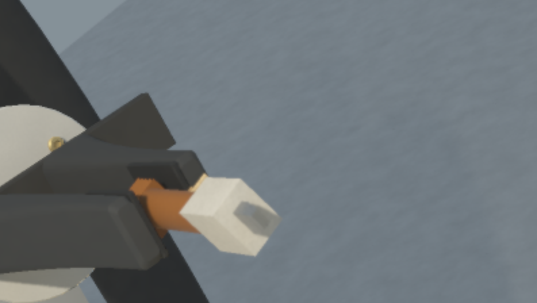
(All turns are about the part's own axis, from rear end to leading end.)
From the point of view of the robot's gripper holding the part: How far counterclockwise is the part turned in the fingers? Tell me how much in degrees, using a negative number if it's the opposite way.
-18
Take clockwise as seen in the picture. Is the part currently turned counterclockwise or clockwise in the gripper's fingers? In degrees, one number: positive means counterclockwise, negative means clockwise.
18
